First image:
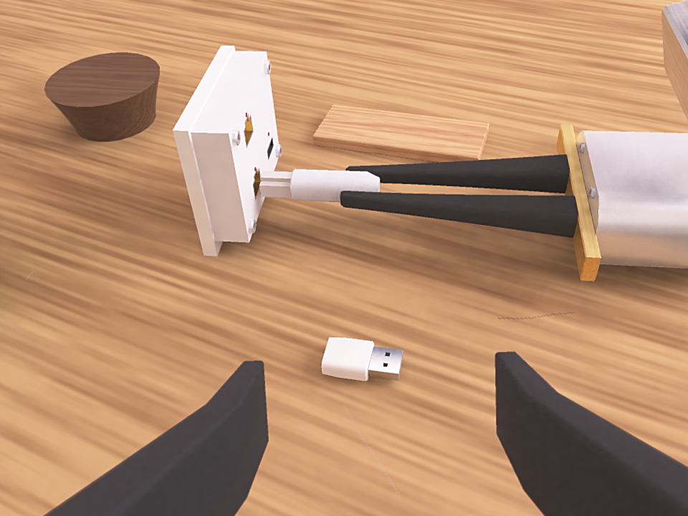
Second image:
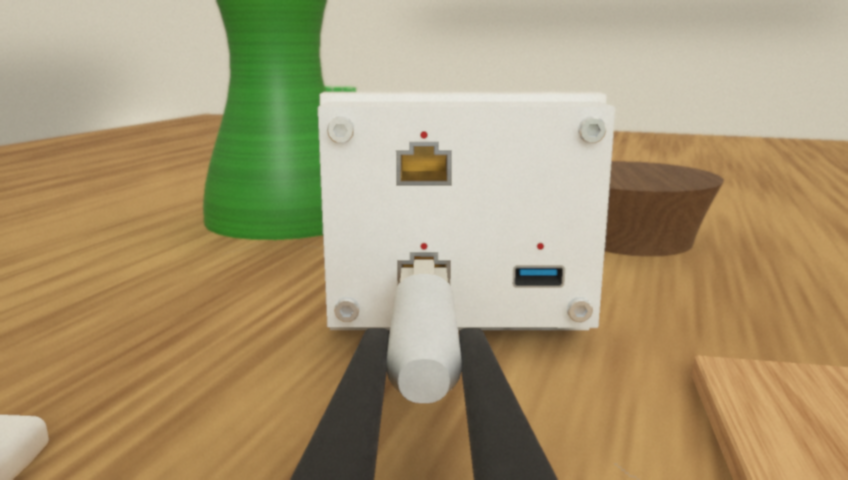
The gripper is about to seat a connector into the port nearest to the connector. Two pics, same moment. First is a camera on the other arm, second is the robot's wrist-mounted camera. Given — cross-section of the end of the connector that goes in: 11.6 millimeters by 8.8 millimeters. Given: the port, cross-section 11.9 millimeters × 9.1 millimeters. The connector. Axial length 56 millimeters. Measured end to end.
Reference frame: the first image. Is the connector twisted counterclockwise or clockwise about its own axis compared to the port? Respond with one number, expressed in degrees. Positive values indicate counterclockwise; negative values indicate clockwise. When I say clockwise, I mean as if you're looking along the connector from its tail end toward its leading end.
0
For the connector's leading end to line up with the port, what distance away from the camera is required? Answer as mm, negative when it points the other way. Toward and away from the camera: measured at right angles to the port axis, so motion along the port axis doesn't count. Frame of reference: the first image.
0
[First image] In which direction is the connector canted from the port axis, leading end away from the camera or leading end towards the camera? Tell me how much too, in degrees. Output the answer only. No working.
0 degrees
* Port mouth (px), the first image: (257, 183)
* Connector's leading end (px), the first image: (262, 183)
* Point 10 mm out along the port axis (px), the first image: (277, 184)
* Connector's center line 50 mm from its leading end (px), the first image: (366, 187)
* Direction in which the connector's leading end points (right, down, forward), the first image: [-0.99, -0.05, 0.13]
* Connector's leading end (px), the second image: (424, 279)
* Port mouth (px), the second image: (423, 276)
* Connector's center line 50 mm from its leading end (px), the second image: (424, 366)
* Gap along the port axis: 3 mm
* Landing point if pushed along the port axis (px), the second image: (424, 276)
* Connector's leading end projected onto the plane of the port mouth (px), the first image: (257, 183)
